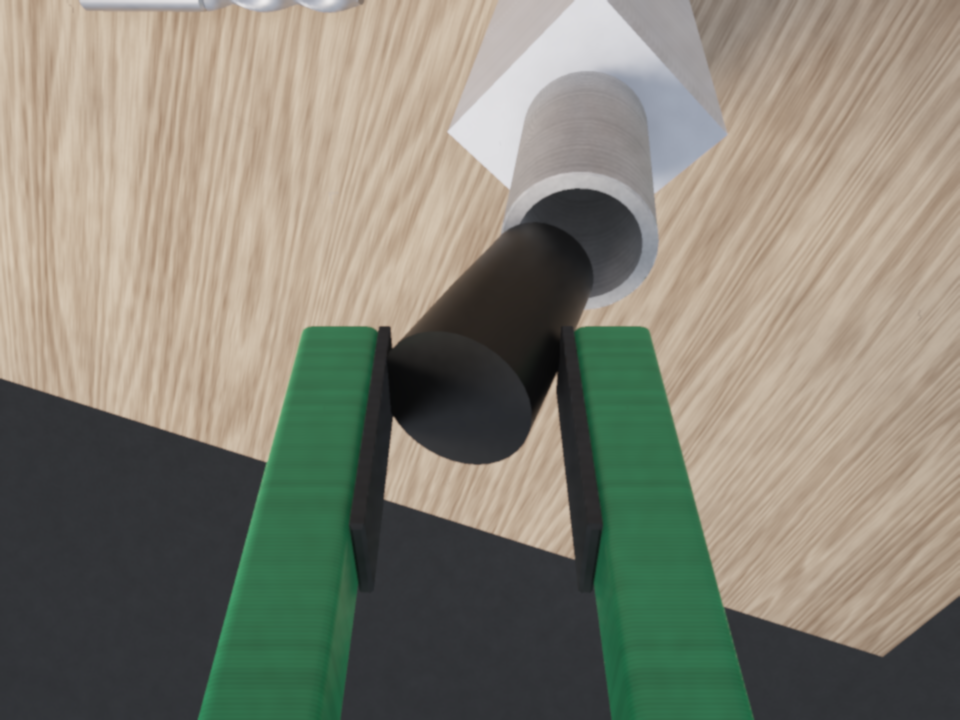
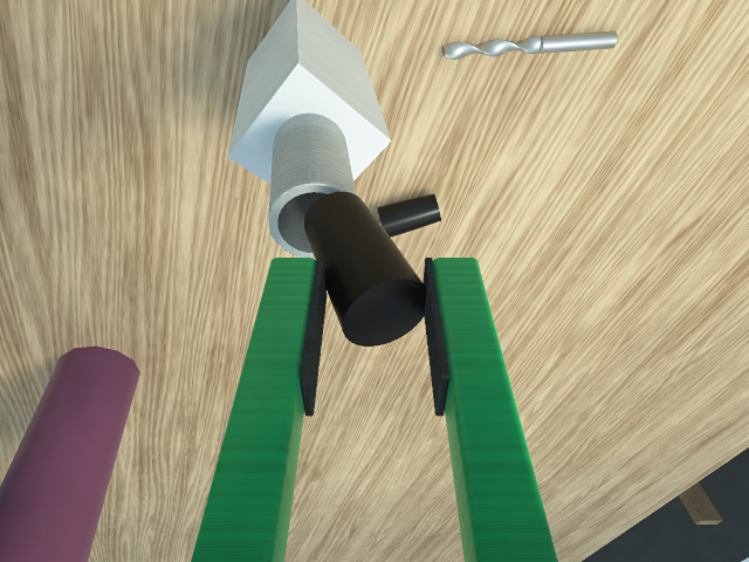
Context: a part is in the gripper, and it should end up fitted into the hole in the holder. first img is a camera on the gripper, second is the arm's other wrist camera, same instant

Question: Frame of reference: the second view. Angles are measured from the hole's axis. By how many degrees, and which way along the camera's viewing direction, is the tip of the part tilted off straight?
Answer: 3° toward the camera
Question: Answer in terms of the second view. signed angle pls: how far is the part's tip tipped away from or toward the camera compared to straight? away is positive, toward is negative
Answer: -3°
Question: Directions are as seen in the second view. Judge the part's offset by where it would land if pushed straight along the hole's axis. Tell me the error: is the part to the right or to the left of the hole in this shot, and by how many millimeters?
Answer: To the right, 6.8 millimeters
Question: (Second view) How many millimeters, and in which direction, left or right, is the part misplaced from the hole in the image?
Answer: 6.8 mm, right
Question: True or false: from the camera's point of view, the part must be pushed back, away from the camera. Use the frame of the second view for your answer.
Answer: True
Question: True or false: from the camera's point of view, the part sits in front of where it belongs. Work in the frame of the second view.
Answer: True
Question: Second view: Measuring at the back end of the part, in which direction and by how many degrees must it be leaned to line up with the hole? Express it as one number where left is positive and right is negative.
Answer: +14°
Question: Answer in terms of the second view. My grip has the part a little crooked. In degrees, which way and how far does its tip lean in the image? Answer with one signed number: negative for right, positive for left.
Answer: 14°
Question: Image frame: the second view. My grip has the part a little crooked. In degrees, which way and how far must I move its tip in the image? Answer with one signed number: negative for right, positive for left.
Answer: -14°
